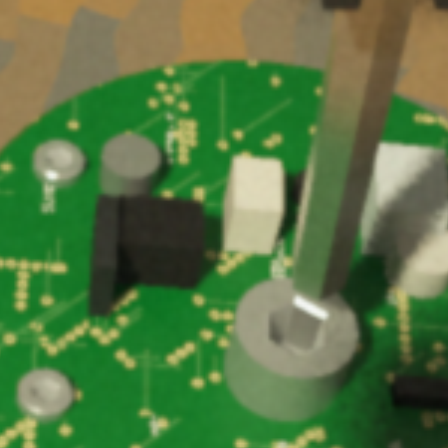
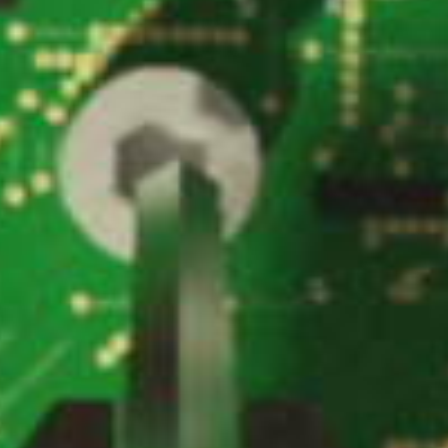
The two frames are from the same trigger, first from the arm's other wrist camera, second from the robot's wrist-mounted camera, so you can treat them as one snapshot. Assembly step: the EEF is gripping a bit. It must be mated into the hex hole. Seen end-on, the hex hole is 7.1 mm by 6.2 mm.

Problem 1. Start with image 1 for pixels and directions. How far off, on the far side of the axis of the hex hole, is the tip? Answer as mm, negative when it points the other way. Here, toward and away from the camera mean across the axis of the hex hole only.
-1.7
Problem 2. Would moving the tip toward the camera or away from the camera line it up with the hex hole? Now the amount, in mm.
1.7 mm away
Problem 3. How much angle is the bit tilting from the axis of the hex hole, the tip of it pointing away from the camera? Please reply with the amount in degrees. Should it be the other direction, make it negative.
13
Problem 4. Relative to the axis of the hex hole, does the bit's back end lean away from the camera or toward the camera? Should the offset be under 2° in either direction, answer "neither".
toward
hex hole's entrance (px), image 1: (296, 326)
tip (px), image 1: (317, 276)
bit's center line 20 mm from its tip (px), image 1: (338, 176)
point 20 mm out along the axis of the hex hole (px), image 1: (335, 205)
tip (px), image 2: (179, 204)
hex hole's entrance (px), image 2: (161, 167)
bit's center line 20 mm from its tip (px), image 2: (179, 298)
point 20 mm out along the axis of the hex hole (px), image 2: (196, 184)
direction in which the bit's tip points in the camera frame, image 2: [0.00, -0.29, 0.96]
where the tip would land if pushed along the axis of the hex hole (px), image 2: (161, 193)
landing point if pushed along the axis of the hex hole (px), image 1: (297, 339)
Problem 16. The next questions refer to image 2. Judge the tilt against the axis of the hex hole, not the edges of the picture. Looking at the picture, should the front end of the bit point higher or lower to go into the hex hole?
lower
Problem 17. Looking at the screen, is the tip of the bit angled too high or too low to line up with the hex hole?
Too high
